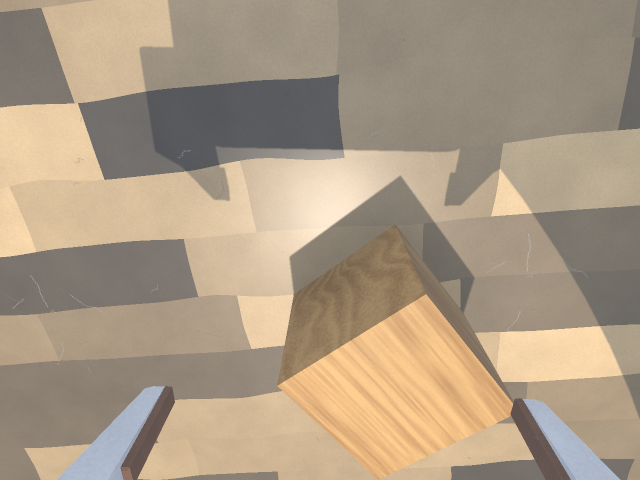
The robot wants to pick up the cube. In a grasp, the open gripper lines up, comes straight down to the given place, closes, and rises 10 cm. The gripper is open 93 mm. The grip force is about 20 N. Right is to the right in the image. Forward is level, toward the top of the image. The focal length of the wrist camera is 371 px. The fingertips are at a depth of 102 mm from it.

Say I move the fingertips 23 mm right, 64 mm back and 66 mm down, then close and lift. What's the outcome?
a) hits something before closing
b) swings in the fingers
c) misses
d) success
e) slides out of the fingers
e

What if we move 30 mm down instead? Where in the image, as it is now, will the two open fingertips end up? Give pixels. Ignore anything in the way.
(207, 327) and (473, 335)

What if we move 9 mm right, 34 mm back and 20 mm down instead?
(233, 422) and (492, 432)

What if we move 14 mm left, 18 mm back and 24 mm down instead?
(169, 380) and (431, 389)
